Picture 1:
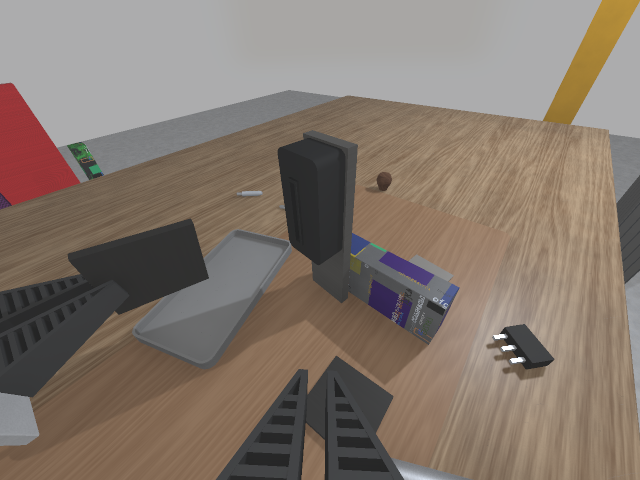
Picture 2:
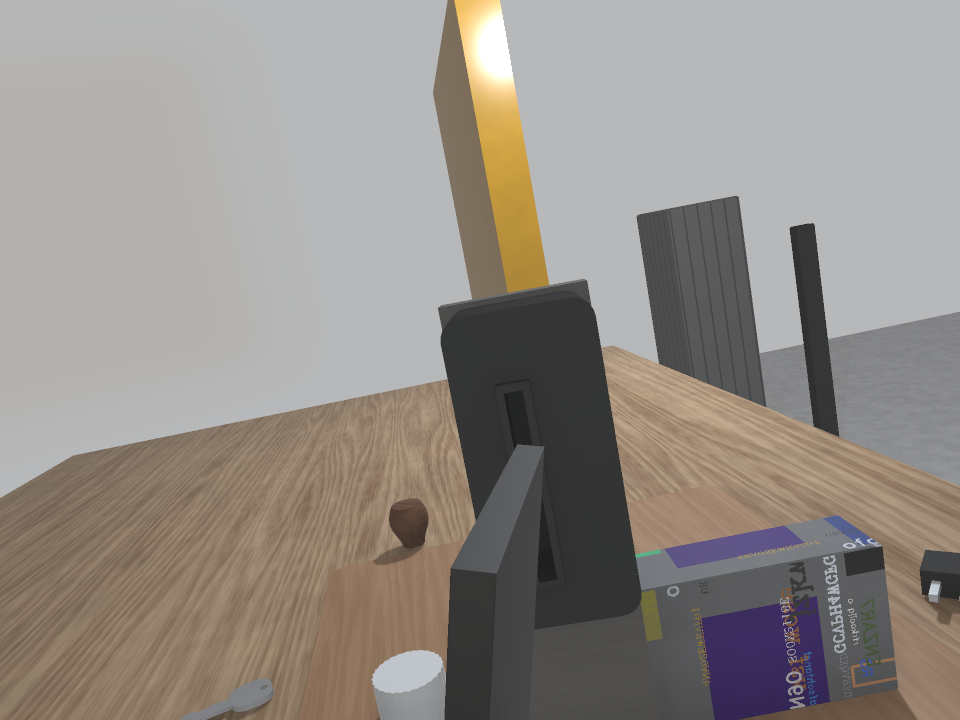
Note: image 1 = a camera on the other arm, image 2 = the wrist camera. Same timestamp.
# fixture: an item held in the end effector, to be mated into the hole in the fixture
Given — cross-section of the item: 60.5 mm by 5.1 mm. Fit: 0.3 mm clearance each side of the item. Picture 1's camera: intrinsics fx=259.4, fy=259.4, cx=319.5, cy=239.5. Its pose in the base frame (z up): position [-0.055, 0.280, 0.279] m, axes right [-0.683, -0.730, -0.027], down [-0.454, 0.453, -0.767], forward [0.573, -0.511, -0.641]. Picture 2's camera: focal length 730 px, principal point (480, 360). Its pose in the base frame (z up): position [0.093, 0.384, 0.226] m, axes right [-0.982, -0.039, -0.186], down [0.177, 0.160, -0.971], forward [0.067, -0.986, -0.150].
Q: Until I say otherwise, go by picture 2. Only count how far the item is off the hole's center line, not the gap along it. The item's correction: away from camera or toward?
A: Away from the camera.
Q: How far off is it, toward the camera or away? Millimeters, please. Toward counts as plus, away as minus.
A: +6.5 mm
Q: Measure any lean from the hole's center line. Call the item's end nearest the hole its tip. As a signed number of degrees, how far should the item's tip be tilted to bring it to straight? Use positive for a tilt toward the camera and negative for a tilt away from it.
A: +3.1°
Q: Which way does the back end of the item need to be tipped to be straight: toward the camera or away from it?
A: The back end needs to be tipped away from the camera.
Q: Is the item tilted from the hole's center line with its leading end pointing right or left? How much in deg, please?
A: right, 7.5°
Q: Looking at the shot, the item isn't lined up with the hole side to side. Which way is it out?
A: Left
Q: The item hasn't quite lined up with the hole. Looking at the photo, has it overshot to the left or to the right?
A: It has overshot to the left.
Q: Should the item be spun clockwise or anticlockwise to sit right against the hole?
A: anticlockwise
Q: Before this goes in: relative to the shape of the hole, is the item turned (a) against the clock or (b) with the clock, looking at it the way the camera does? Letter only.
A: b
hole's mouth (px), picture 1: (295, 214)
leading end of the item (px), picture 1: (201, 251)
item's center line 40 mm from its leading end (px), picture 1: (135, 274)
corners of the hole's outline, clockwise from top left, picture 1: (289, 181), (294, 184), (300, 242), (296, 240)
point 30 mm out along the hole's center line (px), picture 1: (266, 229)
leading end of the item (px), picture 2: (522, 597)
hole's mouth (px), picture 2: (531, 488)
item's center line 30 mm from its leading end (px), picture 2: (500, 682)
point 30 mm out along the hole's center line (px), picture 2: (534, 526)
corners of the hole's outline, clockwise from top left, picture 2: (503, 393), (522, 390), (557, 579), (539, 582)
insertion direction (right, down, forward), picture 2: [0.04, -0.16, 0.99]
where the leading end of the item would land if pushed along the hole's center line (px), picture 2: (517, 468)
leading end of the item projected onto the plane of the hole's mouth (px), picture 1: (292, 206)
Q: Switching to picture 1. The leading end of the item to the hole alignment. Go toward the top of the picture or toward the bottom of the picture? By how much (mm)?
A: down, 7.2 mm
